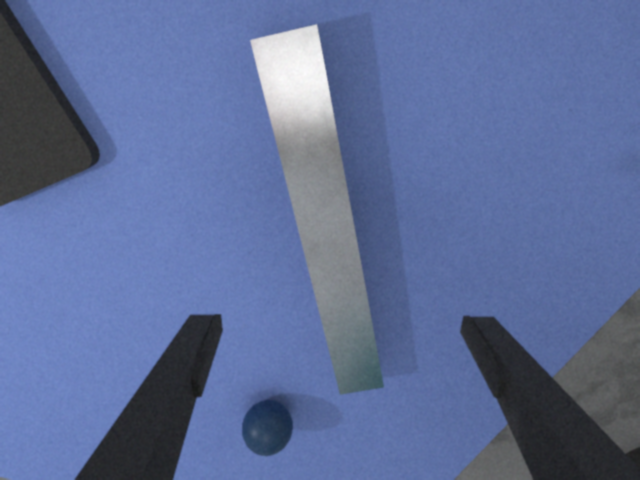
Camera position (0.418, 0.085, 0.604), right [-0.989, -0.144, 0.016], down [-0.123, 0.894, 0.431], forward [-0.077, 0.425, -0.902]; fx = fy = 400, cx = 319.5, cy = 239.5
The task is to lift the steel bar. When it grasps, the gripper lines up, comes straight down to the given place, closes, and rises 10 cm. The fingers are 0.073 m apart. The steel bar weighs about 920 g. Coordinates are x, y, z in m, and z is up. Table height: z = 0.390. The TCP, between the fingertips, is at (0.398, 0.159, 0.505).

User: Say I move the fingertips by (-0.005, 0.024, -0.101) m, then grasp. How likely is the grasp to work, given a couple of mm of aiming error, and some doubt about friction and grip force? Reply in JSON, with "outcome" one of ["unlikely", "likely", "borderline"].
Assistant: {"outcome": "likely"}

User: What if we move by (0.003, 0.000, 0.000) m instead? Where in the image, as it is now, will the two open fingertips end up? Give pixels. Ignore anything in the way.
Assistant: (211, 320) and (450, 322)

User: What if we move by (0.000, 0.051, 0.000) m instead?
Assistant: (216, 436) and (419, 436)

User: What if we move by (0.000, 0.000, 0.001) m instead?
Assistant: (221, 323) and (462, 325)

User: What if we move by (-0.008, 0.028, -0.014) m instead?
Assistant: (250, 363) and (447, 364)

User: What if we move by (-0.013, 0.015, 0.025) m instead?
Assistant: (251, 429) and (521, 429)

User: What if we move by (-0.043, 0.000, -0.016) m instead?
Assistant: (356, 306) and (562, 307)

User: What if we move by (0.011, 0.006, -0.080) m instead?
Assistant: (233, 229) and (382, 231)
